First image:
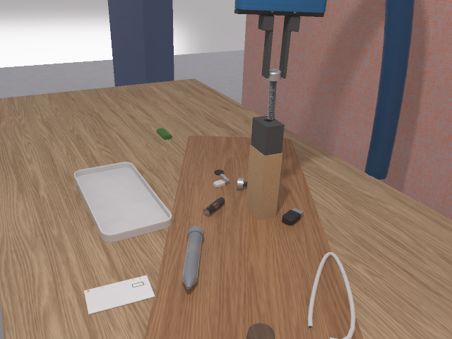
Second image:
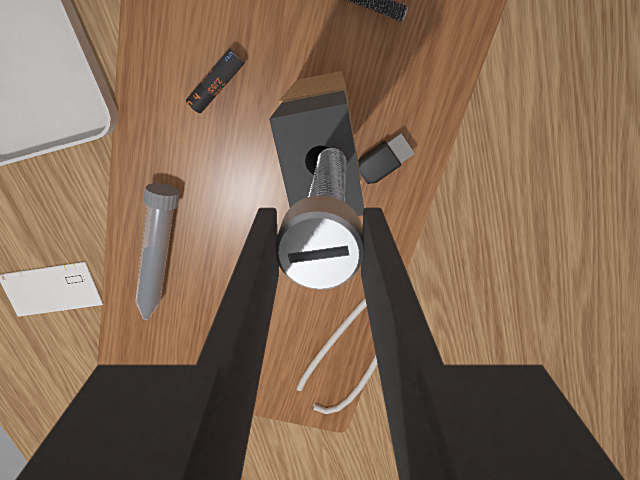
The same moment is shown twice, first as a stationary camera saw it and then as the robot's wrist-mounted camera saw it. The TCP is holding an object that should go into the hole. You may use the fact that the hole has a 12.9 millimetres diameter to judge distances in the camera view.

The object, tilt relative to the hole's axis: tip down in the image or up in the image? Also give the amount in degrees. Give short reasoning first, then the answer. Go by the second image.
Tip at (332, 161)
50 mm back along its center line: (324, 211)
If it were straight, that would be at (332, 202)
The difference has a component of 9.1 px down in the image
At about 3.09 px/mm, that's 9.1 / 3.09 = 2.9 mm
Its rear end leans asin(2.9 / 50) = 3° that way, so its tip points up in the image
So: up, 3°
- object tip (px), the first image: (270, 118)
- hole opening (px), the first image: (268, 120)
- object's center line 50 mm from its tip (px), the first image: (272, 88)
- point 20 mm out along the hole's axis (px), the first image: (269, 108)
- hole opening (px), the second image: (320, 161)
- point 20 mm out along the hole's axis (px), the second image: (319, 174)
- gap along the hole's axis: 2.9 mm
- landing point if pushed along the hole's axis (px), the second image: (332, 159)
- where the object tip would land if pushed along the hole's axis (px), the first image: (270, 120)

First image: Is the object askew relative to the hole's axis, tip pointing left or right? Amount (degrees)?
right, 1°

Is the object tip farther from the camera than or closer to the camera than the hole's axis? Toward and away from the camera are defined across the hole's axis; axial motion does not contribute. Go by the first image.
farther

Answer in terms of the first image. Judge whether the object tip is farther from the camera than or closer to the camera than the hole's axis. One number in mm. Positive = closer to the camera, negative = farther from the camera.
-2.2
